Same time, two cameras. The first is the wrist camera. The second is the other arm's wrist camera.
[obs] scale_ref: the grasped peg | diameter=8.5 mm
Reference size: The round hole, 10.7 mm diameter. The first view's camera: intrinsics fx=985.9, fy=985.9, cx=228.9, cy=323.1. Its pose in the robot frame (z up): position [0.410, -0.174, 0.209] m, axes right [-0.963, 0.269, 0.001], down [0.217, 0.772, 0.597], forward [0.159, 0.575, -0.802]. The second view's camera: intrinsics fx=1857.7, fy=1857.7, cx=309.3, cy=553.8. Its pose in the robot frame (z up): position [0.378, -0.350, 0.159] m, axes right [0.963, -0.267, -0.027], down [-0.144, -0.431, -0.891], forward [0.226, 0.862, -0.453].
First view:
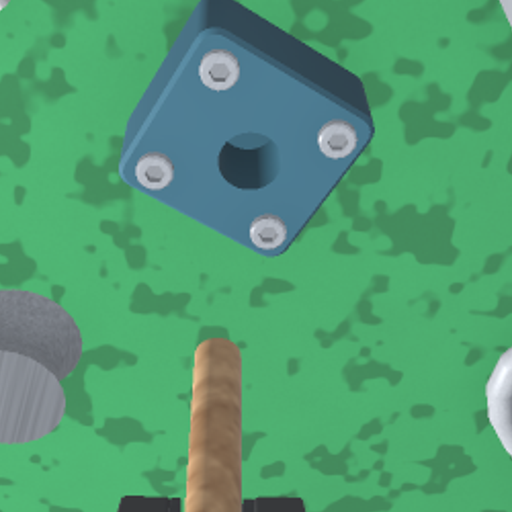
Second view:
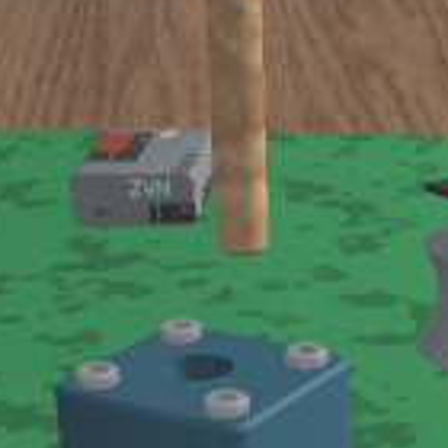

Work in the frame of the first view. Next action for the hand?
Shift the grasped peg 6 mm to the right and 36 mm toward the viewer. Then guide it straight in.
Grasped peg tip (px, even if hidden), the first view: (218, 353)
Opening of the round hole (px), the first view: (249, 161)
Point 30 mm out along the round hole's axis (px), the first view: (253, 259)
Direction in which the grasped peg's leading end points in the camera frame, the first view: [0.01, -0.57, 0.82]
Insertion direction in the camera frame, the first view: [0.00, -0.60, 0.80]
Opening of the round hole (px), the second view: (197, 367)
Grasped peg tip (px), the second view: (242, 249)
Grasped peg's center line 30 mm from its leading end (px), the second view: (235, 63)
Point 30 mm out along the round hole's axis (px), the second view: (186, 165)
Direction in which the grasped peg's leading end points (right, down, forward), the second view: [0.02, 0.88, 0.48]
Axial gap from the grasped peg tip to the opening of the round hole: 6 mm
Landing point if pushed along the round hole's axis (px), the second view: (243, 286)
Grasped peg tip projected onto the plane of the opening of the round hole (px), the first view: (218, 332)

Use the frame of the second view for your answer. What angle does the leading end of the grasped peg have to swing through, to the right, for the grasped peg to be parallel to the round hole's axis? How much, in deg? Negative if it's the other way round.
0.5

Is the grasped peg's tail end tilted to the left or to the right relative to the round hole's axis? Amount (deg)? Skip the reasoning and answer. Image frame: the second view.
Right, 0.5 degrees
